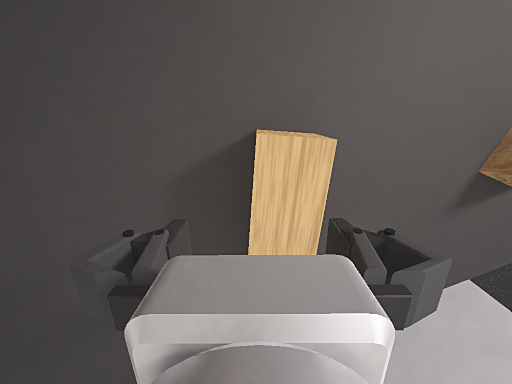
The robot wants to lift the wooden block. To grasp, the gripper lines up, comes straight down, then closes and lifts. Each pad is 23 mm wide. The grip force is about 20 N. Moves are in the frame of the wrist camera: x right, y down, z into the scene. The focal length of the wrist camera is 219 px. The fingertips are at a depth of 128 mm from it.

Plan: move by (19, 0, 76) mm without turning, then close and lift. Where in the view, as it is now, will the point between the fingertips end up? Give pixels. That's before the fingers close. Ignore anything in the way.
(278, 219)

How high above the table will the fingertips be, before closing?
40 mm

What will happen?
It's held firmly, and lifts cleanly.

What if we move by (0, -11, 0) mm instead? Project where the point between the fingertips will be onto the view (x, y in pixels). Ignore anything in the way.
(258, 218)

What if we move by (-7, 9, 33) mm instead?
(248, 240)
